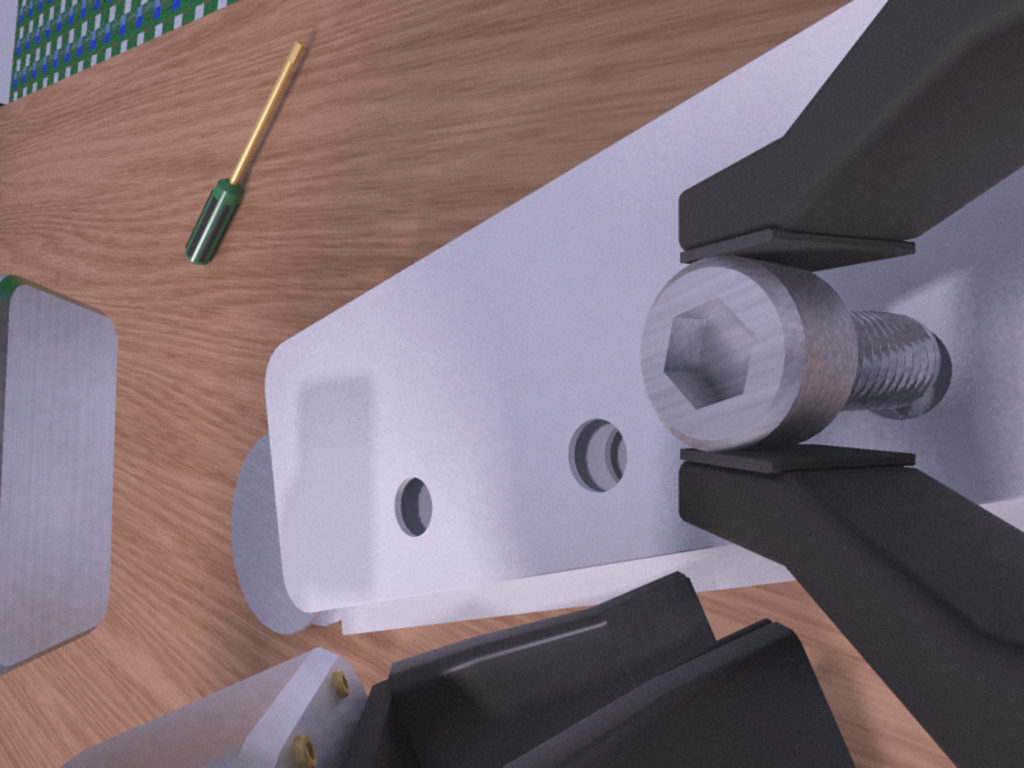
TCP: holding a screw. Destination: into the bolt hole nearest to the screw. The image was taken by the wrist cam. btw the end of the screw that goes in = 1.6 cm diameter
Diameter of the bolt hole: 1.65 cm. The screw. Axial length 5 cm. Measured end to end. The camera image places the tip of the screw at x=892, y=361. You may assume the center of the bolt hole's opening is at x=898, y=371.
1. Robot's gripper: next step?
Swing the screw's rear end 4° toward the top of the picture and 6° nearer to the camera, pivoting on its leading end. Move the screw 1.5 mm toward the bottom of the picture. Then push it straight in.
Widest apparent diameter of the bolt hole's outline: 104 px
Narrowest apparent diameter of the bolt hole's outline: 97 px
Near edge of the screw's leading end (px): x=937, y=370
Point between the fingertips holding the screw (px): x=747, y=357
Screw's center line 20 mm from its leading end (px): x=829, y=358
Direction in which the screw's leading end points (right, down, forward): [0.77, 0.00, 0.64]
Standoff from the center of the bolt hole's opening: 4.4 mm
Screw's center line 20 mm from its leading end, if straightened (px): x=845, y=351
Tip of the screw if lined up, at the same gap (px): x=889, y=369
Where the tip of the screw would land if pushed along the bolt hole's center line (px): x=901, y=363
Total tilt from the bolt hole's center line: 7°
